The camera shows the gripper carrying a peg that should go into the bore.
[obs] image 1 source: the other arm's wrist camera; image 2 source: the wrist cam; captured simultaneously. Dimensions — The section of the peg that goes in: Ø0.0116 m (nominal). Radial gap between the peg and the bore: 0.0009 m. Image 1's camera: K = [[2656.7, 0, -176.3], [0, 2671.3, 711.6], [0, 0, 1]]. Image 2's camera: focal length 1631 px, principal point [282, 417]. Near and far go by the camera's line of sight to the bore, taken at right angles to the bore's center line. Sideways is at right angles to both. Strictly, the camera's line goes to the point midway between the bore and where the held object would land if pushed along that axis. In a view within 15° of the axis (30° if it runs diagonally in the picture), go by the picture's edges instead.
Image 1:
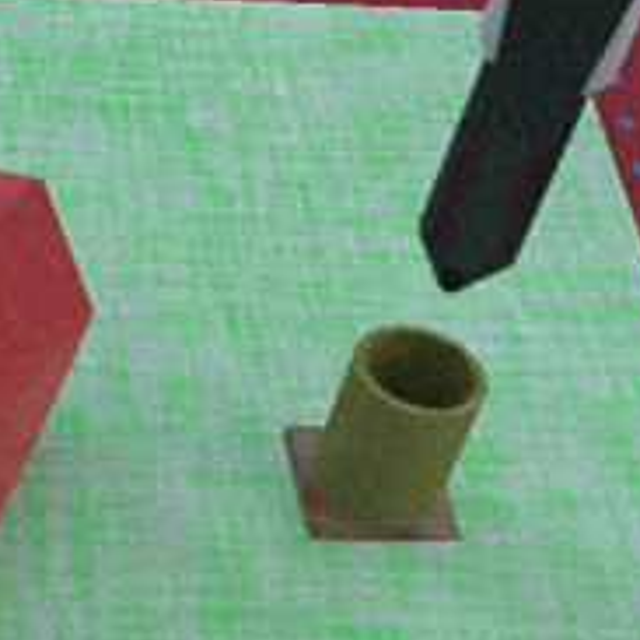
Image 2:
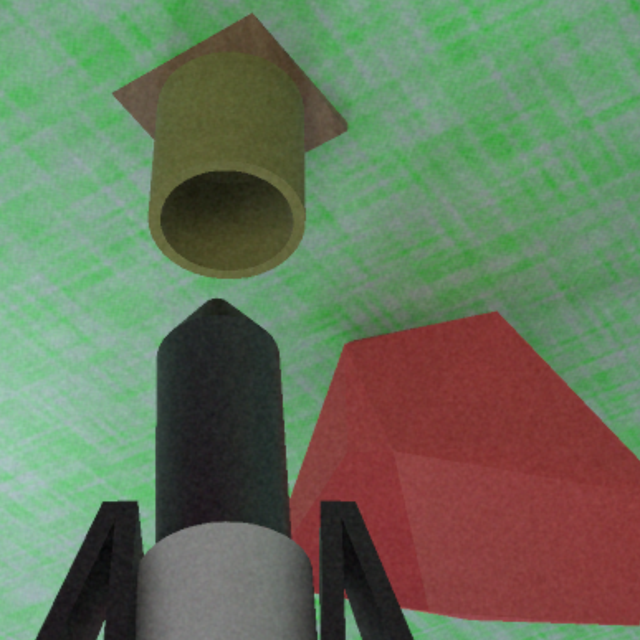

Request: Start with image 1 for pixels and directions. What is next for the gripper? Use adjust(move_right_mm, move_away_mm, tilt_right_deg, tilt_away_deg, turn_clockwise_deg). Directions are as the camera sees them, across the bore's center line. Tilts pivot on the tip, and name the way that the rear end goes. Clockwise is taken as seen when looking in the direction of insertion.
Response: adjust(0.8, -0.9, 0, 3, 0)
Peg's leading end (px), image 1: [448, 285]
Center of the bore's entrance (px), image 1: [420, 370]
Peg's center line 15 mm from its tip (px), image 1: [492, 181]
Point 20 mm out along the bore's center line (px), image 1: [478, 232]
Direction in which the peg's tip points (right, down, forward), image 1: [-0.13, 0.62, 0.77]
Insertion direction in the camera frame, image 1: [-0.15, 0.66, 0.74]
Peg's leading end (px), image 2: [216, 308]
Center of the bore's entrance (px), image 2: [226, 222]
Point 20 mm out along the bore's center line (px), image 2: [222, 365]
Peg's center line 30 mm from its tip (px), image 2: [224, 554]
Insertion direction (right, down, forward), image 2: [0.00, -0.75, 0.66]
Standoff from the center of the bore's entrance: 11.5 mm
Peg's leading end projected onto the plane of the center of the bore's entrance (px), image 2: [219, 228]
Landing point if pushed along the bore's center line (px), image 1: [416, 363]
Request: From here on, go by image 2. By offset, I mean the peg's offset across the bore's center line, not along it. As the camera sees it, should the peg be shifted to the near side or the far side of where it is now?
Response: the near side
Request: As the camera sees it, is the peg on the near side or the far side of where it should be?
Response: the far side
